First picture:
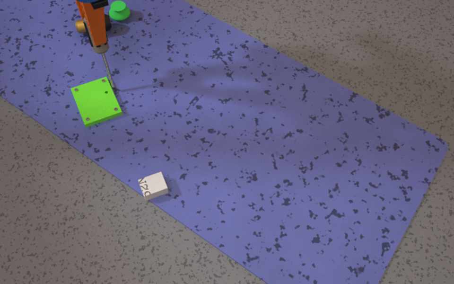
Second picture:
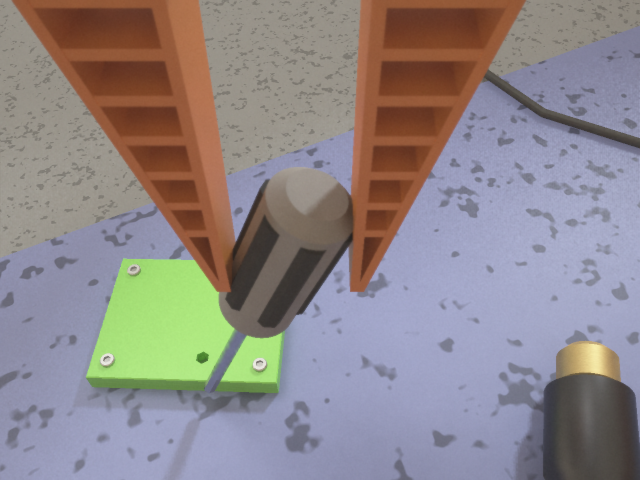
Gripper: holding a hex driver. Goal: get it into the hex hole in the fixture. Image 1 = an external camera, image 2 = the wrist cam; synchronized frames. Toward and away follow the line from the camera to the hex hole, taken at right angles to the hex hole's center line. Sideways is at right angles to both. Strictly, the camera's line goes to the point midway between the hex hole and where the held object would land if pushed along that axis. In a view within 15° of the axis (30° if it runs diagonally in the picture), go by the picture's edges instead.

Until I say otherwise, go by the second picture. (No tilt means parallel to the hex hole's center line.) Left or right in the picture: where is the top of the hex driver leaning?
Right
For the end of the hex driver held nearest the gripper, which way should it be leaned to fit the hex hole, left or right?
left
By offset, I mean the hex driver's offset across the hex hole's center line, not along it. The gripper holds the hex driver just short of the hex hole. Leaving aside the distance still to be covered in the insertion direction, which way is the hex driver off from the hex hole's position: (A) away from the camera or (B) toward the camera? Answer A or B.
B
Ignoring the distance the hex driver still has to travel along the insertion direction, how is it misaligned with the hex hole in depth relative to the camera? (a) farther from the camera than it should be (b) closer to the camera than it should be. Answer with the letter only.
b
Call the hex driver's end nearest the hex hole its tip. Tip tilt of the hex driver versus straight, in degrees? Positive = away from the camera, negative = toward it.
+12°
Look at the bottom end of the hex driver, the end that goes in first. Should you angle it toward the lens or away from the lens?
toward
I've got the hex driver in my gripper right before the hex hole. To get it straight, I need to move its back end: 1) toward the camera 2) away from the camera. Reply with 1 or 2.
2
